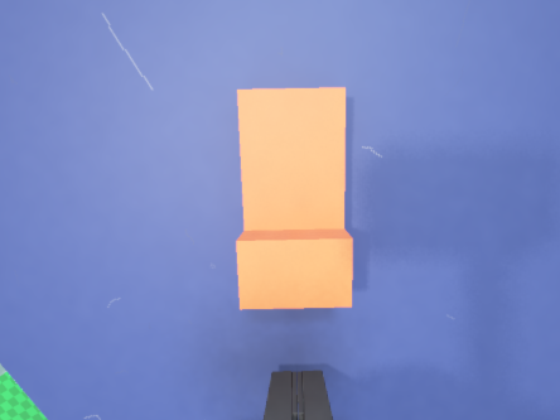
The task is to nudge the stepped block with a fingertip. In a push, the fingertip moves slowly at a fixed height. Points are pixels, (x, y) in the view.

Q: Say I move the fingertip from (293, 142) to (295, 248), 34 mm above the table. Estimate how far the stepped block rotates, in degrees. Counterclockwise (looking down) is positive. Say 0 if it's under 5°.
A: 0
